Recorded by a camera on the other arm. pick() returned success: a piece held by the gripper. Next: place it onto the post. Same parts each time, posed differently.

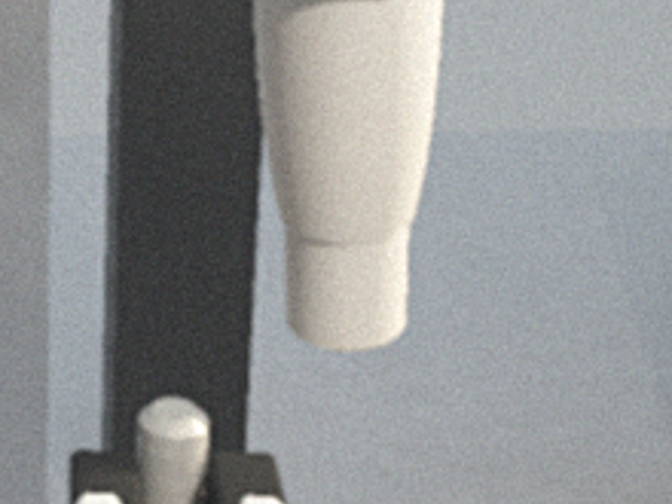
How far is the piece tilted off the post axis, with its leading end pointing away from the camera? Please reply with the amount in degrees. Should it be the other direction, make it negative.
8.5
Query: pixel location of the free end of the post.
(174, 408)
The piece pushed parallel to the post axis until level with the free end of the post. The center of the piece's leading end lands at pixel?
(339, 367)

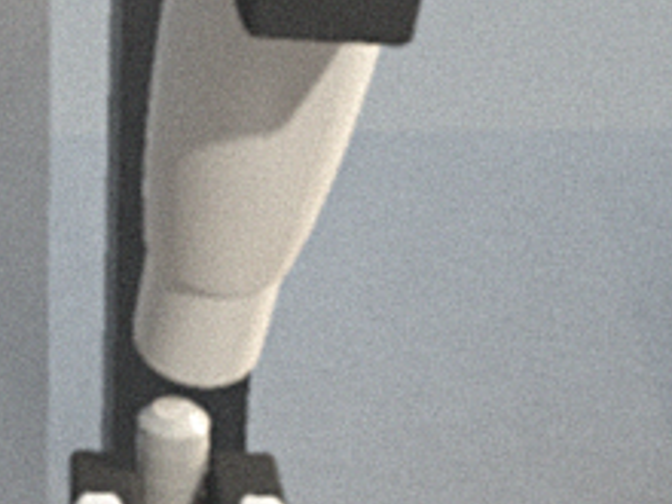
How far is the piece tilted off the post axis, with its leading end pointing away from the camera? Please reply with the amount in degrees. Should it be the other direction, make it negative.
21.4
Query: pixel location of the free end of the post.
(174, 408)
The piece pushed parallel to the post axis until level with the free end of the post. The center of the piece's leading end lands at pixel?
(190, 428)

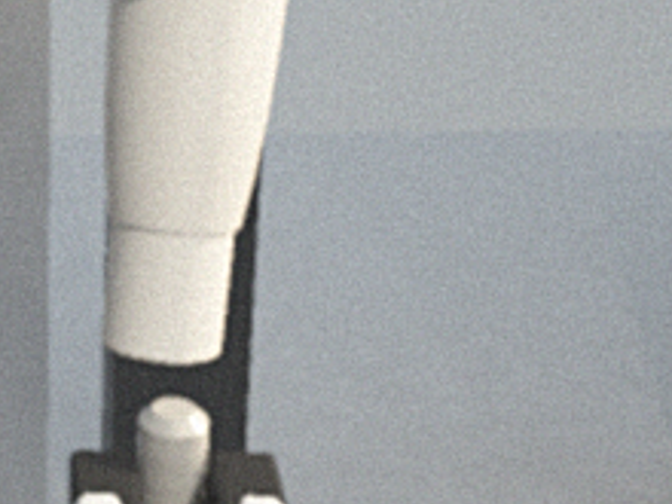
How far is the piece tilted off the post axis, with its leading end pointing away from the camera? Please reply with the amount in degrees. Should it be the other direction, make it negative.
-9.6
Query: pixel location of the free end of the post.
(174, 408)
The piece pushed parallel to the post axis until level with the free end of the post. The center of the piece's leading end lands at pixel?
(157, 391)

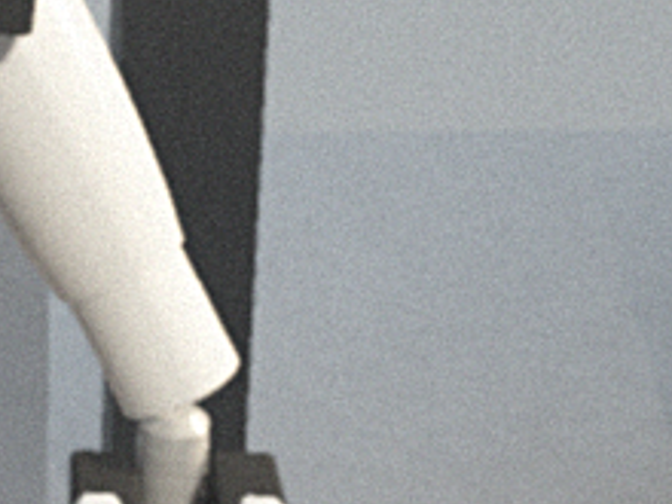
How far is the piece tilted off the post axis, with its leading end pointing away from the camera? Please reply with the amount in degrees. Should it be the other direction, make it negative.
-8.7
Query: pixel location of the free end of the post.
(174, 408)
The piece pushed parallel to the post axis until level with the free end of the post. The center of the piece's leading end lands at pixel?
(179, 427)

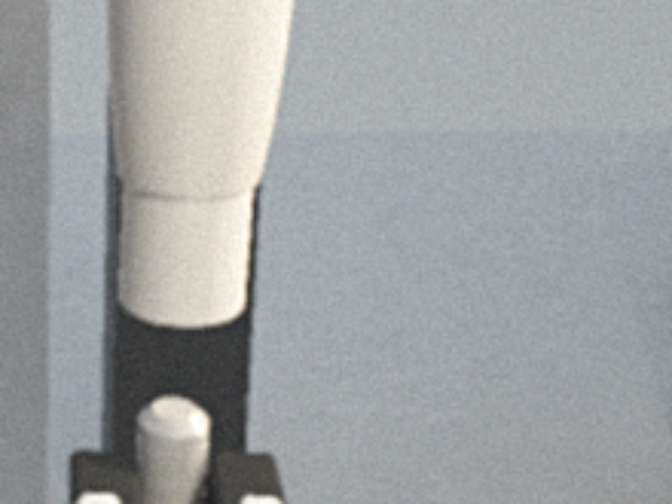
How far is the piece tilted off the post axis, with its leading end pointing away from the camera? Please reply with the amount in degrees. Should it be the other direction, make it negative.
-0.1
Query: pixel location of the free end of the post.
(174, 408)
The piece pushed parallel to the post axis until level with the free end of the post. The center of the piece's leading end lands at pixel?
(174, 409)
